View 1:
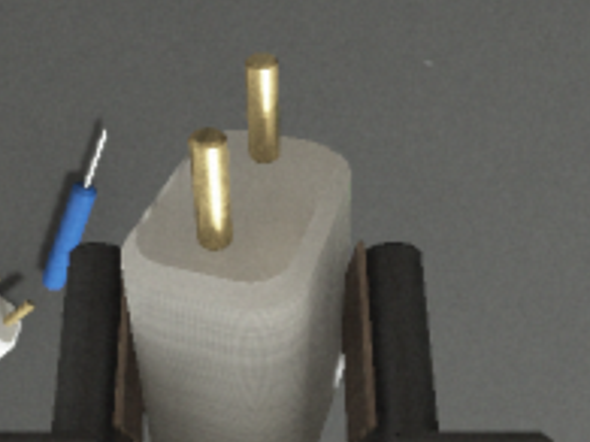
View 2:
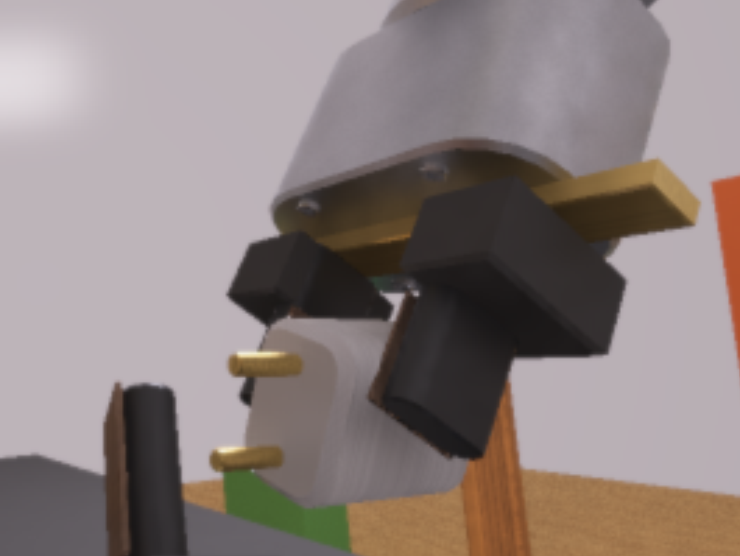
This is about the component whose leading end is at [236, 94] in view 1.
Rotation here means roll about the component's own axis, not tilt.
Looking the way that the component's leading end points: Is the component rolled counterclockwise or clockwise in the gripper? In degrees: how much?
Counterclockwise, 20°
